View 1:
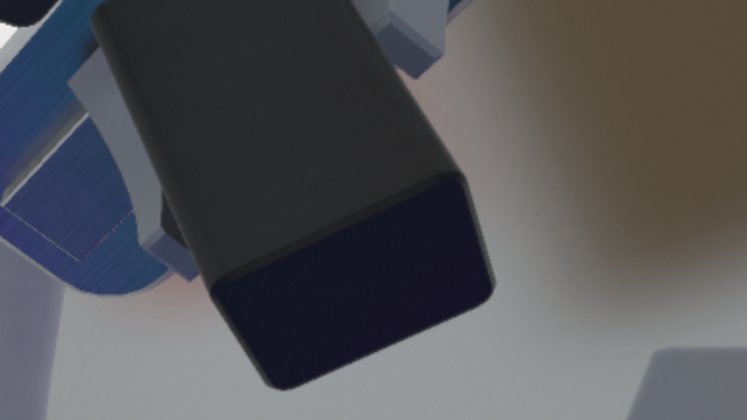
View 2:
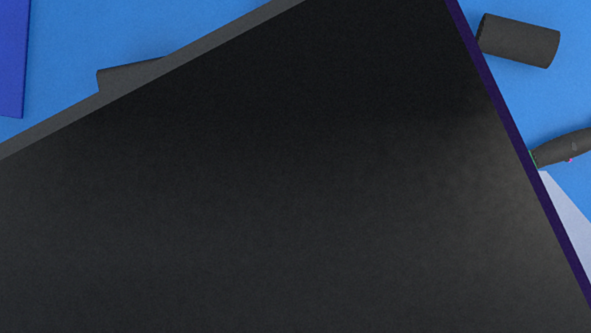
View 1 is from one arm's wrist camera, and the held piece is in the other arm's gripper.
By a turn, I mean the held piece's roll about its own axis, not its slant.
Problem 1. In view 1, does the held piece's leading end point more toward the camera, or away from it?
toward

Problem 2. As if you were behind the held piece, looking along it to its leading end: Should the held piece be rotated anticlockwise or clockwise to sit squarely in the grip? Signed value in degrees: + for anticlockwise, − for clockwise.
-27
